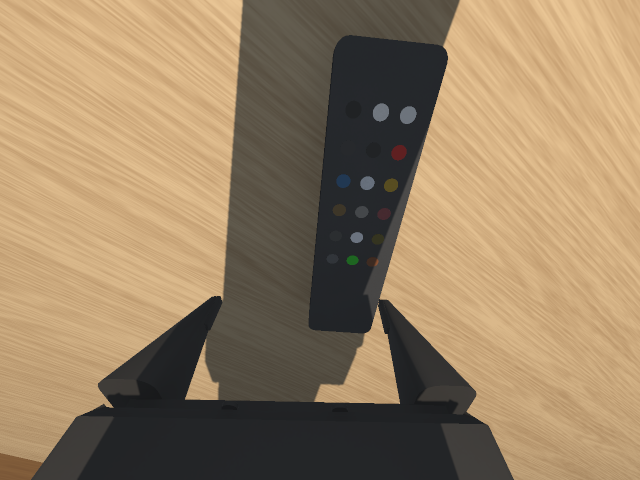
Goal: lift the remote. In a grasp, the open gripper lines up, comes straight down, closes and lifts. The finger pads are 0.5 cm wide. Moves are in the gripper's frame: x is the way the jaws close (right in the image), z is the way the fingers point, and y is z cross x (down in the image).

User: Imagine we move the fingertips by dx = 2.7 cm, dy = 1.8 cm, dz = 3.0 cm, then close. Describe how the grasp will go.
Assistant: It's held firmly, and lifts cleanly.

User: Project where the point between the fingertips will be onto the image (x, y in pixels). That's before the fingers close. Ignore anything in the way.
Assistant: [345, 287]

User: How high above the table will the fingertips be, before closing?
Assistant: 1.5 cm

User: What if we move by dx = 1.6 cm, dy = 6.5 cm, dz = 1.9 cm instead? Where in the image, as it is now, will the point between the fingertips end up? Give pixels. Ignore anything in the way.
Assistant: [326, 346]

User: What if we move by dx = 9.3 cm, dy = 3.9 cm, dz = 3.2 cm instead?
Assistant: [437, 310]
